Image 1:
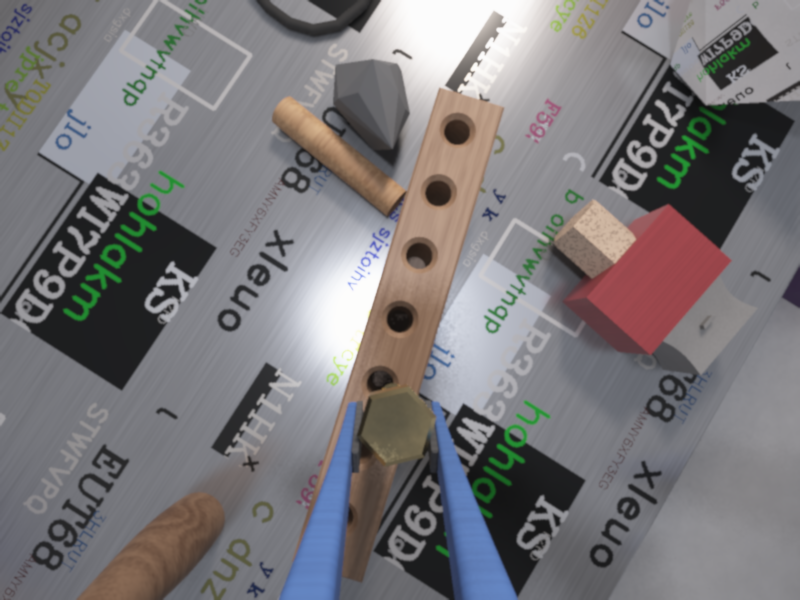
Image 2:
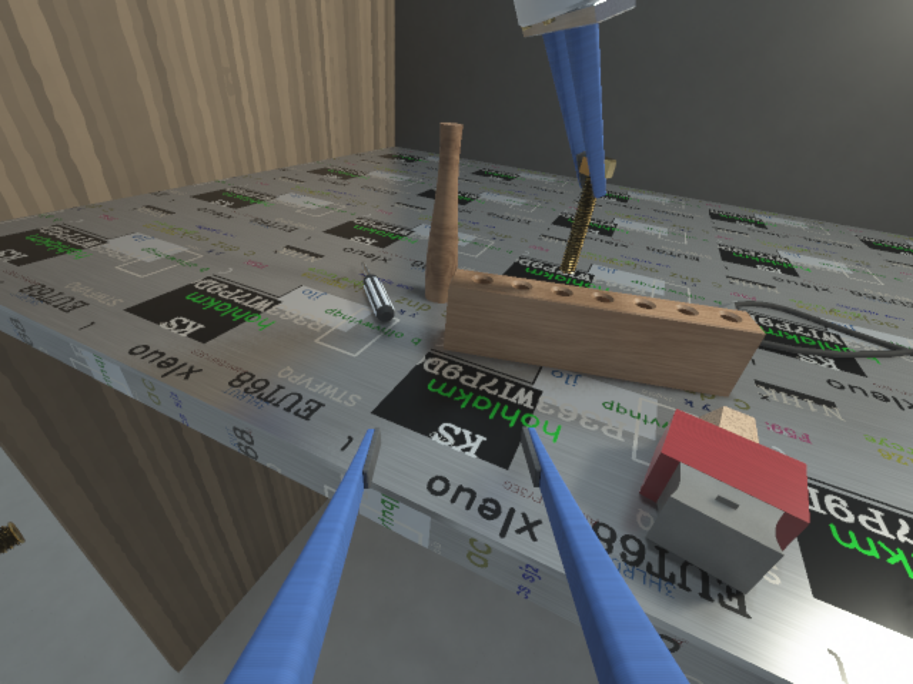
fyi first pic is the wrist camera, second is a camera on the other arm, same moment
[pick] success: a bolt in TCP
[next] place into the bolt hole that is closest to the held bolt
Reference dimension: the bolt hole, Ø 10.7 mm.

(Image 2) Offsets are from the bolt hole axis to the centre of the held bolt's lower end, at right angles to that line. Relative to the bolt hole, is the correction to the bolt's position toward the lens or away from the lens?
Away from the lens
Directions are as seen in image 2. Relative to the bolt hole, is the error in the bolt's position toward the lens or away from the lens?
Toward the lens
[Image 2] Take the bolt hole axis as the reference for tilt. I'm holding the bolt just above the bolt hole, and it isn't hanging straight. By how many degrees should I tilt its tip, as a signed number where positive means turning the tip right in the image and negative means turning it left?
2°
